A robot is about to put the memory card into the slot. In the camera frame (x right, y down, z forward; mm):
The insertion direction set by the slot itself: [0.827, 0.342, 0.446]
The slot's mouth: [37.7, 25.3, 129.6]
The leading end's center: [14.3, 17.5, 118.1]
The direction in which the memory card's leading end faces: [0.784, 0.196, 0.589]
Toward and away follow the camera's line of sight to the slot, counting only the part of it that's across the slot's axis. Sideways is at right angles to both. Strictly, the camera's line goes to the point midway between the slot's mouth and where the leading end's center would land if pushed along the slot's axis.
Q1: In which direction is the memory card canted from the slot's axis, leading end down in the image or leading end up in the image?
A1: up
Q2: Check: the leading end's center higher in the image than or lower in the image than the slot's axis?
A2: lower
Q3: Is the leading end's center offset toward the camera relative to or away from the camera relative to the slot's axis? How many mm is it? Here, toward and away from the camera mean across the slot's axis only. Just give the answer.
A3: away, 0.9 mm
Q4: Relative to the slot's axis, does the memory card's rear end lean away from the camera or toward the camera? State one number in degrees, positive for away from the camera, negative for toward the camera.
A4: -9
